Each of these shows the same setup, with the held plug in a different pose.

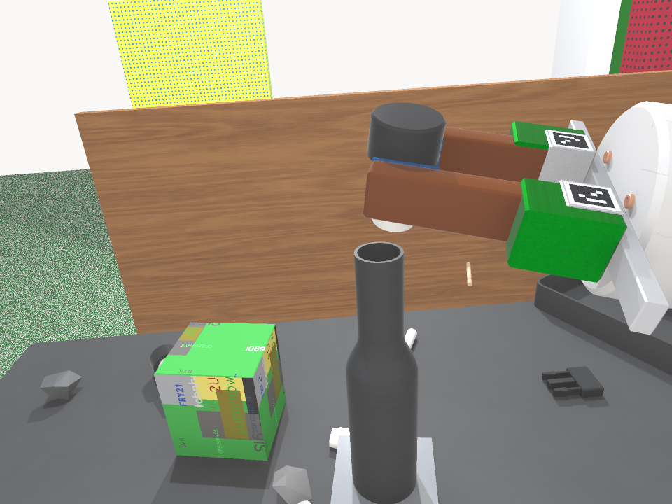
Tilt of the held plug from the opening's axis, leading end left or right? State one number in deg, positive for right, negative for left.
-7

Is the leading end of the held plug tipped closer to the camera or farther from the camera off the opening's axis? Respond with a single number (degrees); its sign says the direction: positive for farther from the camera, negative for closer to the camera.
+12

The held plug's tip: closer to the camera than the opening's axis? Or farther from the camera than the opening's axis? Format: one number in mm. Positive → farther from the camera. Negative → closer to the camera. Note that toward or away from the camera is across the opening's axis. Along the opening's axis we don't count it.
-11.5

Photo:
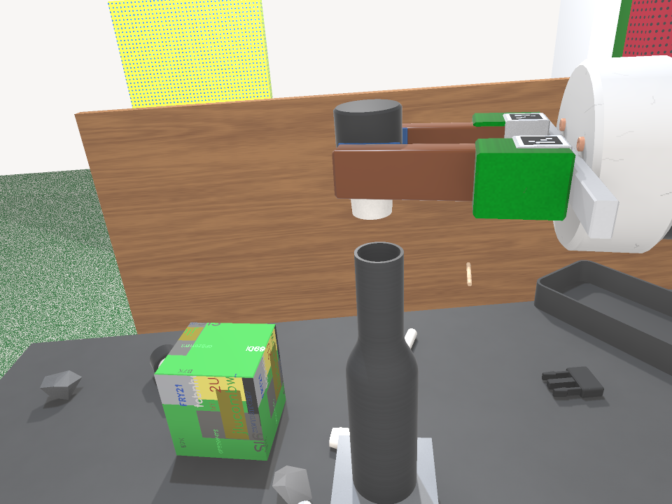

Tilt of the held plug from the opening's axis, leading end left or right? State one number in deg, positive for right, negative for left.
+1

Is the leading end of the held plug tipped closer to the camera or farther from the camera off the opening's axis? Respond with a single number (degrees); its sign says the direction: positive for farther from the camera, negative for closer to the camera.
+2

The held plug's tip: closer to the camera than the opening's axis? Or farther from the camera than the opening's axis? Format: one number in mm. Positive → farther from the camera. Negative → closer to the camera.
-1.4

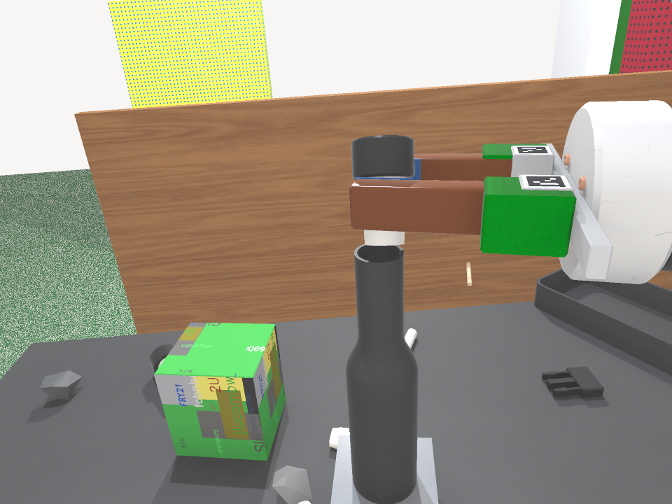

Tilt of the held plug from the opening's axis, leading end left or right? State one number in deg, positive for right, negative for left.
0

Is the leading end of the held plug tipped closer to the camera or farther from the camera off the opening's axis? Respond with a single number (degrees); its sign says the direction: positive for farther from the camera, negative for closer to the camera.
-21

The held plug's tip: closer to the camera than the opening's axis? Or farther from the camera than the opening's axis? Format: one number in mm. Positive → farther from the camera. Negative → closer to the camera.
-5.6

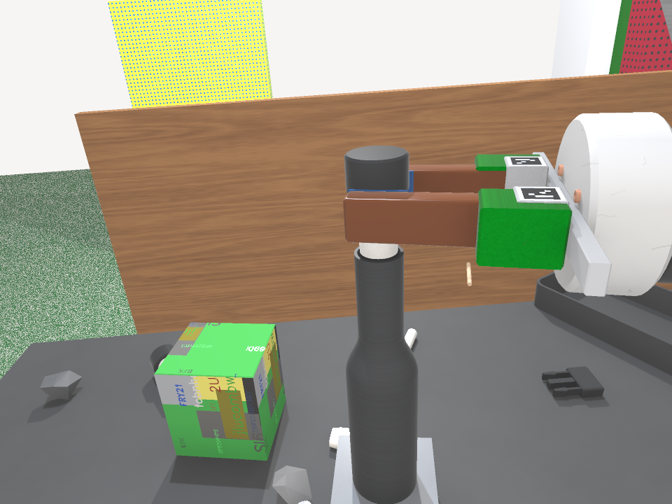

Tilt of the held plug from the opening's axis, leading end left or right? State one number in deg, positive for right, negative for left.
0

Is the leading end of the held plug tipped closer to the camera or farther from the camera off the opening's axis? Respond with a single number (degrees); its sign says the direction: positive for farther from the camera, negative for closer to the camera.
0

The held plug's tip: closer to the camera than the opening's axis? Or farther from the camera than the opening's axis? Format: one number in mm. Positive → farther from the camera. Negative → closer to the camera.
0.0

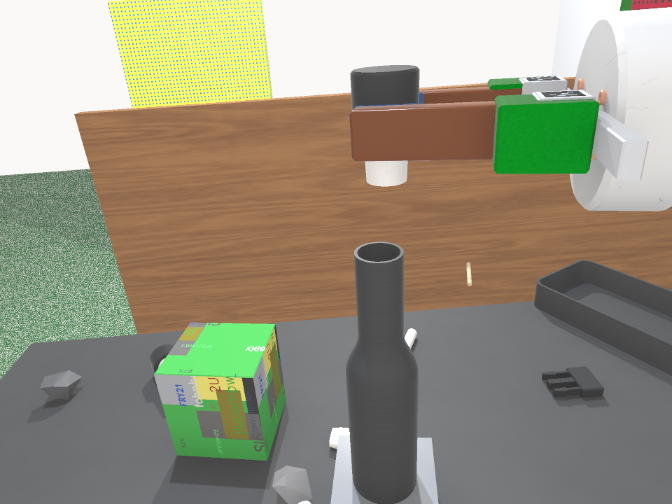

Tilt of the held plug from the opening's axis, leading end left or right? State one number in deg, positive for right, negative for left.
0

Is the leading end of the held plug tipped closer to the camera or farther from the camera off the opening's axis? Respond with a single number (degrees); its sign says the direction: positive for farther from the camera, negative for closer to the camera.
+1

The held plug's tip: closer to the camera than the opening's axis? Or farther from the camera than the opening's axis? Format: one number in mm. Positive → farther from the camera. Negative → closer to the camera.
+2.9
